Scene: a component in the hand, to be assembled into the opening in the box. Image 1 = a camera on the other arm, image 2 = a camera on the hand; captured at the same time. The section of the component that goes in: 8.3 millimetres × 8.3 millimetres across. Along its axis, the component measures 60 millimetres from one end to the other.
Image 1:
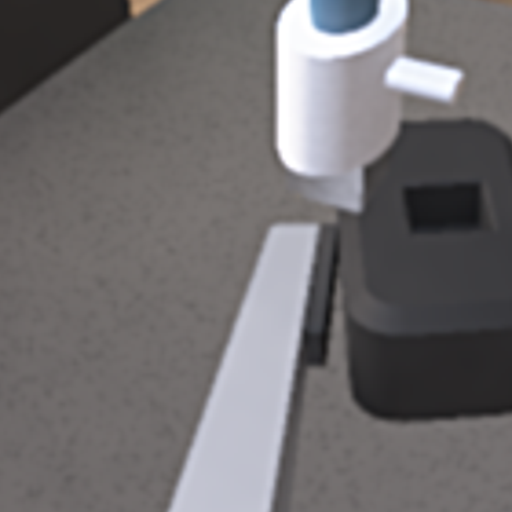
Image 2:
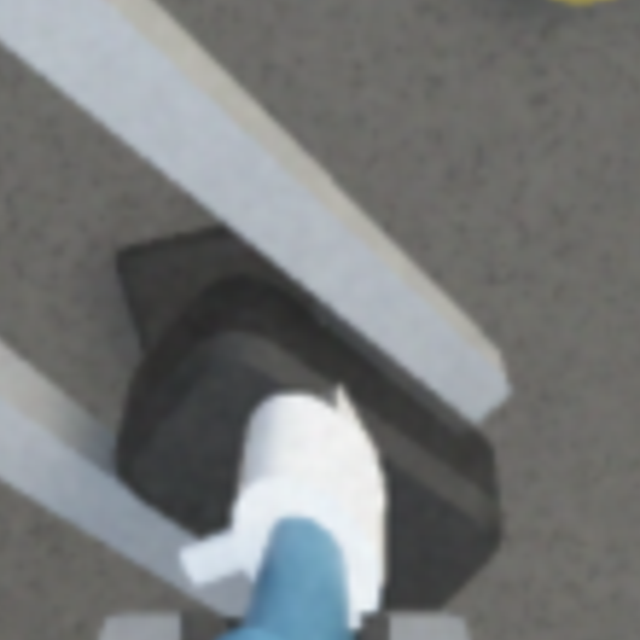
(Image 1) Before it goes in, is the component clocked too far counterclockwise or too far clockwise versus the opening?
clockwise
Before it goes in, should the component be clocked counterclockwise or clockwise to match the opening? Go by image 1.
counterclockwise
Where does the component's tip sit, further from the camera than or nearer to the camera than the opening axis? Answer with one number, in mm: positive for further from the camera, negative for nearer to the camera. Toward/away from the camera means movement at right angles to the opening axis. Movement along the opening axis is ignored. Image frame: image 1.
-8.3
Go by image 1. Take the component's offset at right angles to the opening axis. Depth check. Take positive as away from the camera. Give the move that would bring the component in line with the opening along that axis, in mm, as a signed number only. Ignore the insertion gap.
+8.3
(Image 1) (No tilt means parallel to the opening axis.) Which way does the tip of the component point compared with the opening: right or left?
Left
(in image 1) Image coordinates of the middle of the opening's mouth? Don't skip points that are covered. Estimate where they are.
(447, 205)
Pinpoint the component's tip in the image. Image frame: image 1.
(339, 182)
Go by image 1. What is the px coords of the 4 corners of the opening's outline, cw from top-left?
(403, 183), (481, 179), (493, 227), (410, 232)
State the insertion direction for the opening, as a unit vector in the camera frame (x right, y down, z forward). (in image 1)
[-0.01, 0.88, 0.47]
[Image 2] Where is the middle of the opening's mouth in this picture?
(298, 510)
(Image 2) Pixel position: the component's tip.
(318, 433)
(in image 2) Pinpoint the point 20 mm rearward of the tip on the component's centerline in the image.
(307, 554)
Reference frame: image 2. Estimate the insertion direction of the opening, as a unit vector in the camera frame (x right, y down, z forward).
[0.05, -0.43, 0.90]
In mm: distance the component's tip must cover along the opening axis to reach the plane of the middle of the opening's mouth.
9.5 mm
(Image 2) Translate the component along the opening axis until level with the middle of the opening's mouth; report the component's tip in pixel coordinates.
(319, 387)
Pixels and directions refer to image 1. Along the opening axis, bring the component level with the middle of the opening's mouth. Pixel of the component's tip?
(342, 250)
